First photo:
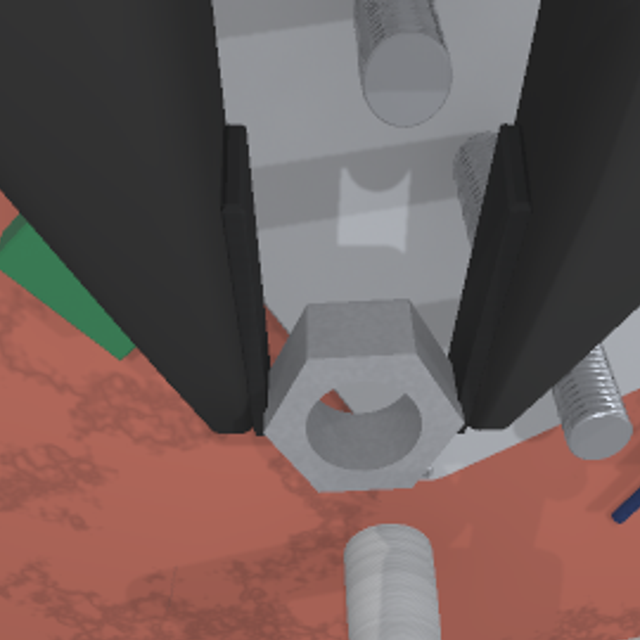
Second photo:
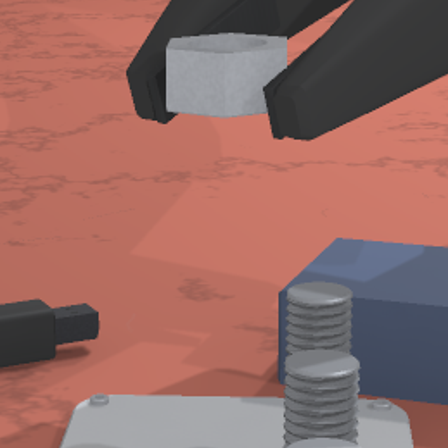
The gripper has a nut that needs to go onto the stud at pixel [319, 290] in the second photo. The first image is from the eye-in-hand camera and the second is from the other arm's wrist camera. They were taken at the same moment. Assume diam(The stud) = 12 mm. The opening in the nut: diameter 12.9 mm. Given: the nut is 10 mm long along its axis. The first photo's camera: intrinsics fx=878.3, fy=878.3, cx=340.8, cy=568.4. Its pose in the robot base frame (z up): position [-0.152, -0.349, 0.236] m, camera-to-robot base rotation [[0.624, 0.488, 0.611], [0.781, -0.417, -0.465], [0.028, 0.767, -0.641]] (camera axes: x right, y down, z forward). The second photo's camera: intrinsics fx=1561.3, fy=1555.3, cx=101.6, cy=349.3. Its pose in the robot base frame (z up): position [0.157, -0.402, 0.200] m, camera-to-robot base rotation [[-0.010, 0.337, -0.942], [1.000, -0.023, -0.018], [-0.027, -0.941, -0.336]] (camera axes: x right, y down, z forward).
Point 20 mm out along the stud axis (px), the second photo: [321, 181]

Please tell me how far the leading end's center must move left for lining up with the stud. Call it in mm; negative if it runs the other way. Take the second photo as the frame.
-15.9

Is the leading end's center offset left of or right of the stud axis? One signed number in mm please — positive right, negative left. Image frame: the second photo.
-15.9

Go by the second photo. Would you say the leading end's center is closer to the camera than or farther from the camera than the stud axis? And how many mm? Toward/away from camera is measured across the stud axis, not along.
Closer, 11.2 mm

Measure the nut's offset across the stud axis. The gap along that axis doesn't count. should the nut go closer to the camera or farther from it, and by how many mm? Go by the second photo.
farther from the camera, 11.2 mm
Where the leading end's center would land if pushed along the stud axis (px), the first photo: [349, 217]
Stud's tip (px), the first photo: [407, 82]
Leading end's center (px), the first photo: [360, 370]
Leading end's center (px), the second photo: [227, 105]

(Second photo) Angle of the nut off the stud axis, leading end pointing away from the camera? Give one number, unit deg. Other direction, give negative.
0
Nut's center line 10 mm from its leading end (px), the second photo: [227, 44]
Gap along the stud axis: 35.6 mm

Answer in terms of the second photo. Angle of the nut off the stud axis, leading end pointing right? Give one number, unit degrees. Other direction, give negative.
0
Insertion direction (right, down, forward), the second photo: [0.03, 0.94, 0.34]
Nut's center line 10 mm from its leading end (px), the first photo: [363, 427]
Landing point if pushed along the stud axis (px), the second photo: [227, 310]
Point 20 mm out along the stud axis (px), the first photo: [420, 154]

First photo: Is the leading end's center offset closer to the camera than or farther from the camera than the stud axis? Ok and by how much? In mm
Farther, 16.8 mm

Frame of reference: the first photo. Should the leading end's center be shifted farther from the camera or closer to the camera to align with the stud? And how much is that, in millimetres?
Closer, 16.8 mm
